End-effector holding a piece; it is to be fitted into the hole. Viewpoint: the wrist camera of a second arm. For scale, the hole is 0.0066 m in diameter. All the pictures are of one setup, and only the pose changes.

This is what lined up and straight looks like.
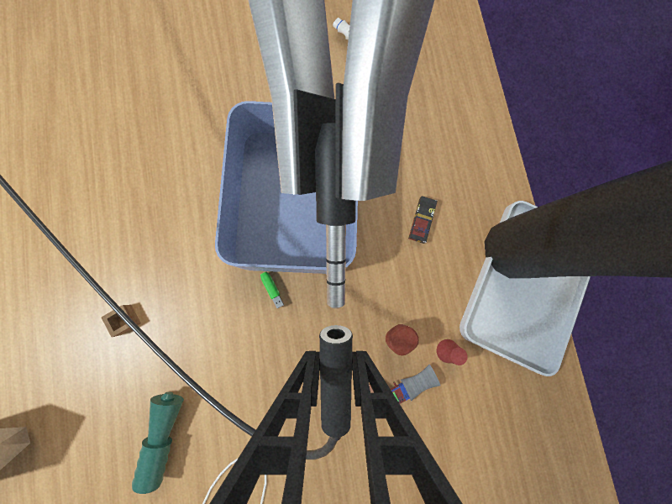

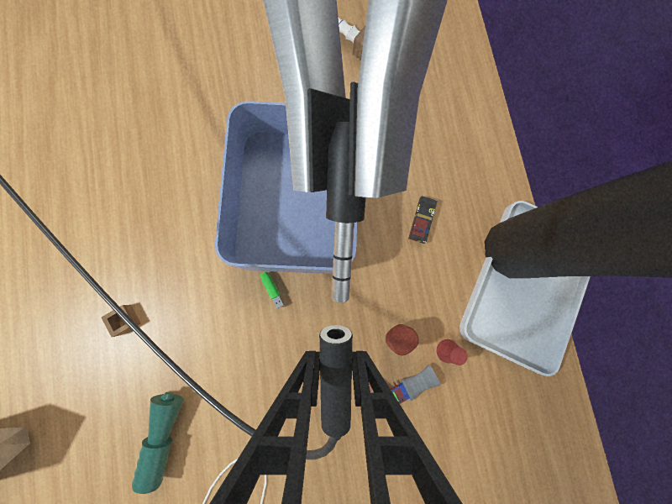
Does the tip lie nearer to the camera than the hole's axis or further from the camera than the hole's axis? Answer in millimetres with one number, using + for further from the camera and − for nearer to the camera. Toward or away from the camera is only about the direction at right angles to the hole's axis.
3
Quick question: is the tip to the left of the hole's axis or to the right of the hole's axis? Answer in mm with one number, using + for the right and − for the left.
2
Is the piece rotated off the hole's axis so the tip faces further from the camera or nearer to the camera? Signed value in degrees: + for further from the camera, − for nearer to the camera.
2

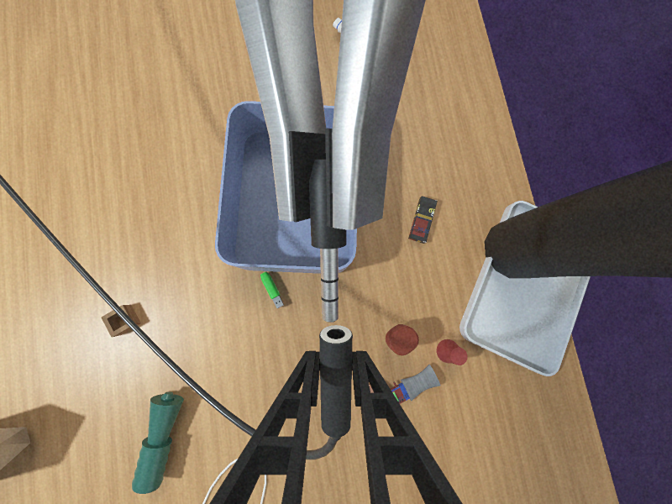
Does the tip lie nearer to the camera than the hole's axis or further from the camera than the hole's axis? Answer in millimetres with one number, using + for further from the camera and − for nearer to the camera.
7
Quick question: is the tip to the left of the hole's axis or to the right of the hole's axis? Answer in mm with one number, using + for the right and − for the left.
-2
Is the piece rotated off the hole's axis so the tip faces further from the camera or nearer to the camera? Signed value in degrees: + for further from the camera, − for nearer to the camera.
0

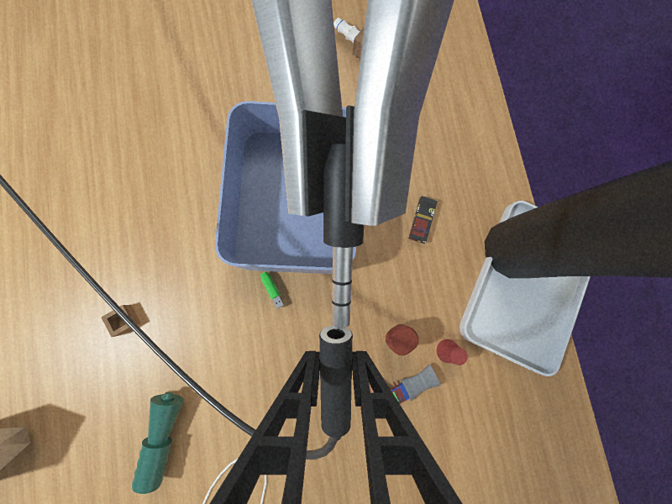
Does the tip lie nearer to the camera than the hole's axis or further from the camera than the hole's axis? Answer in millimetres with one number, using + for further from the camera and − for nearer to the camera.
-4
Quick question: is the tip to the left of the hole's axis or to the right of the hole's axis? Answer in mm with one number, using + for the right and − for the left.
2
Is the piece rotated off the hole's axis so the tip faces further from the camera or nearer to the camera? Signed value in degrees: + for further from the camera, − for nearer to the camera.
1

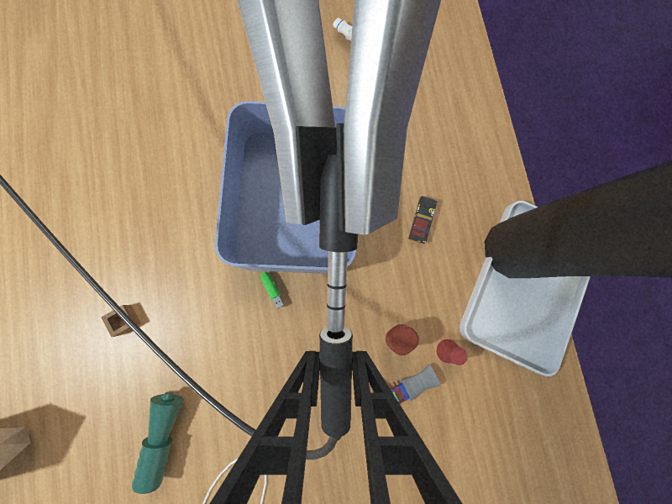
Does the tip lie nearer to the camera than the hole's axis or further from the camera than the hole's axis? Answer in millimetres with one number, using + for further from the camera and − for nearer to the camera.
-2
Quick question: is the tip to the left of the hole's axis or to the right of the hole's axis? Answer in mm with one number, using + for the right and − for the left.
0
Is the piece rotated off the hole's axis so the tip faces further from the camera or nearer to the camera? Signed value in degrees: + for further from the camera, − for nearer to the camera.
-2

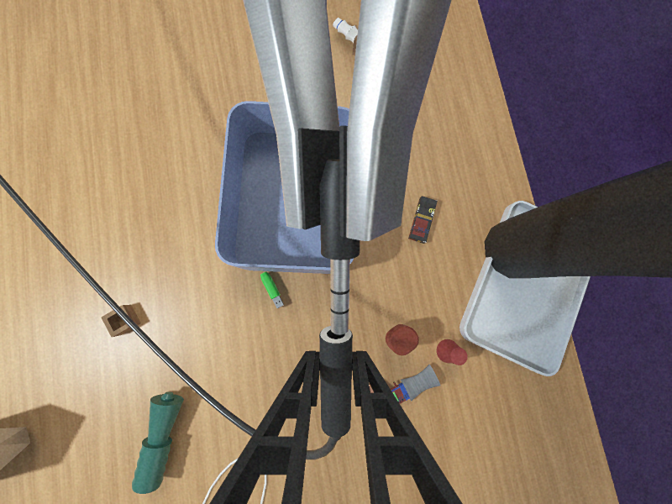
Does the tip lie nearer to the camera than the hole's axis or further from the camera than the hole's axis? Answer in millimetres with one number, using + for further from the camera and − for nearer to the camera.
-1
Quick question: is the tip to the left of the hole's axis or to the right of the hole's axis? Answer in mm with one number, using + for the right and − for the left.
1
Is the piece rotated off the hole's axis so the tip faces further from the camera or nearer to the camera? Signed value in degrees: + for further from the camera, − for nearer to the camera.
3

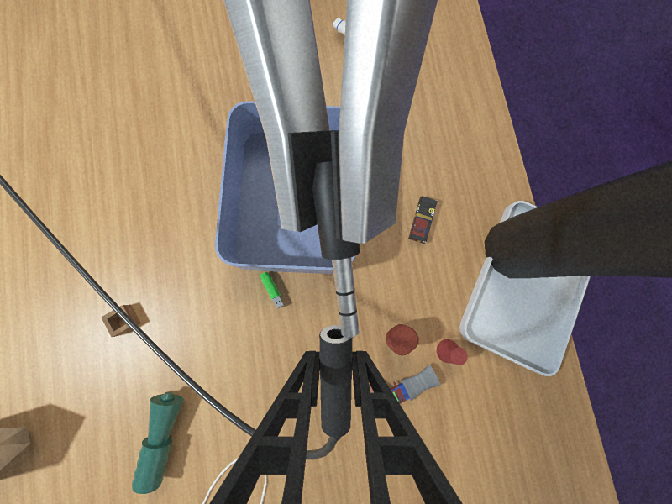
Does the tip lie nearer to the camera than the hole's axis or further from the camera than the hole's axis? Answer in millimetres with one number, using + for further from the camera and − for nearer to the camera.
-3
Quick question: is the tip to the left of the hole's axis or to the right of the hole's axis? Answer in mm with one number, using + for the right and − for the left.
5
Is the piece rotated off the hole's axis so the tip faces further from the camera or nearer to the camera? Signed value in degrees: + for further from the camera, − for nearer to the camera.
-1
